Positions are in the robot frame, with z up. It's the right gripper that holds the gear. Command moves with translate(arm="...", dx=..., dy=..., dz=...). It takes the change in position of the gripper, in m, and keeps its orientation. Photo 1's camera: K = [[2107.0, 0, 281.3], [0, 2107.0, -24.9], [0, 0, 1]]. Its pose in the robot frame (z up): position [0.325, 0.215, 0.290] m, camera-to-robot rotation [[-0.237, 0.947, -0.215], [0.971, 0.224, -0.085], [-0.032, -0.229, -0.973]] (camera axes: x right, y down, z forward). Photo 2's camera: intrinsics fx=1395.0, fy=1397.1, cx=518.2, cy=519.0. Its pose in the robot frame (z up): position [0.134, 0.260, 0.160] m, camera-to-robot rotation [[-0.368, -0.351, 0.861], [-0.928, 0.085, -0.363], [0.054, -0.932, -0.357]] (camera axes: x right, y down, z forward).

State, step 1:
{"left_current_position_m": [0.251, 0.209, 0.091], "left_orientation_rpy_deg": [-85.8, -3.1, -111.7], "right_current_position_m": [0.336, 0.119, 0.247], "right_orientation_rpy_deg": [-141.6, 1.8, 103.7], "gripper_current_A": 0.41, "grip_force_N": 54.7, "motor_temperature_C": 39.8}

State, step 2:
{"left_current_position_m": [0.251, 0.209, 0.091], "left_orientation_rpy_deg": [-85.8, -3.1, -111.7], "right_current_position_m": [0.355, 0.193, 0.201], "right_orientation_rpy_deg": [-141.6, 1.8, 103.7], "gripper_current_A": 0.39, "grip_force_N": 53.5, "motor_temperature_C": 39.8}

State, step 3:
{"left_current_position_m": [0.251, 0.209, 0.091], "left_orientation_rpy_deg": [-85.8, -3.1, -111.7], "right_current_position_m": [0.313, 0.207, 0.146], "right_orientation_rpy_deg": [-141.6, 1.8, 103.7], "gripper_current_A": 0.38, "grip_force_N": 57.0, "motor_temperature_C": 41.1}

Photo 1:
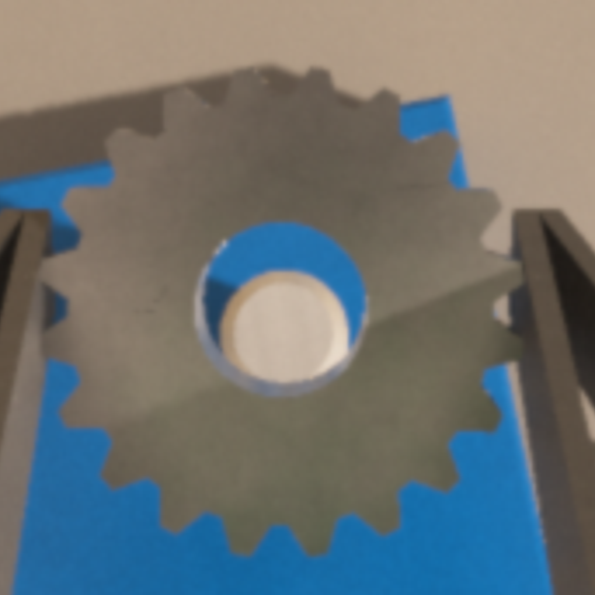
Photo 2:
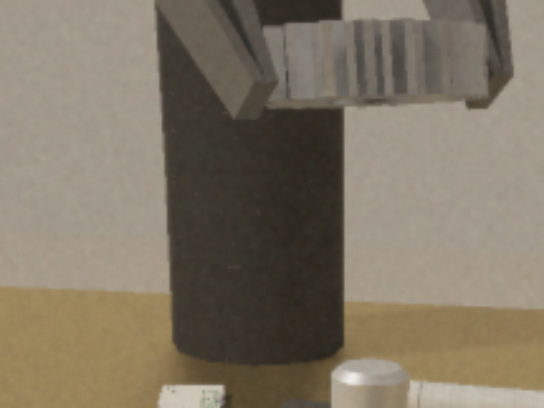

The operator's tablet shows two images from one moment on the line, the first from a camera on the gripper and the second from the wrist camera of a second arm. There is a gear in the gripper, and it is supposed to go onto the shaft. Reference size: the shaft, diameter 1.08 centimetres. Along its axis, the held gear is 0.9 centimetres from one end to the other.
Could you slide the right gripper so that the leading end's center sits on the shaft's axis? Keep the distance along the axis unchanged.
translate(arm="right", dx=0.000, dy=-0.001, dz=0.000)
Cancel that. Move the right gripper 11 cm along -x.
translate(arm="right", dx=-0.110, dy=0.000, dz=0.000)
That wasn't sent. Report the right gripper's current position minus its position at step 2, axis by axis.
[-0.042, 0.014, -0.055]
